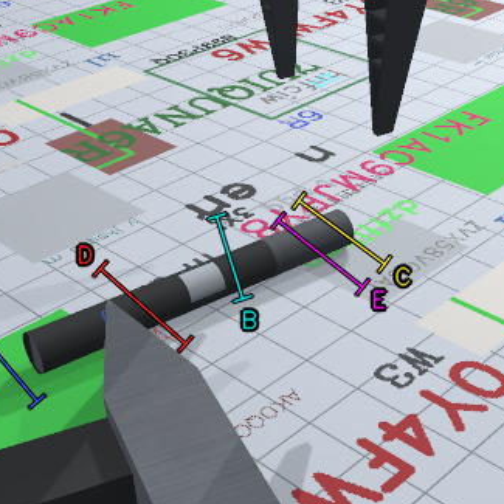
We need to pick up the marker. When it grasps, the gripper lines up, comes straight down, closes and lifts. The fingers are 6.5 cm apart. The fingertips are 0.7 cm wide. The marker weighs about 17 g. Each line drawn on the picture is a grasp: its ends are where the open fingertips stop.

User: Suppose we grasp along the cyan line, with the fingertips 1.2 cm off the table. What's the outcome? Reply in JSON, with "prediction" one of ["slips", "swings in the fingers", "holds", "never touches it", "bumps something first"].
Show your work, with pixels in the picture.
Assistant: Open fingertips: (216, 216) and (242, 298)
Way in: clear.
The fingers overlap it by 0.4 cm from their tips.
They meet a corner or a slope.
That's too steep for friction to hold.
Answer: {"prediction": "slips"}
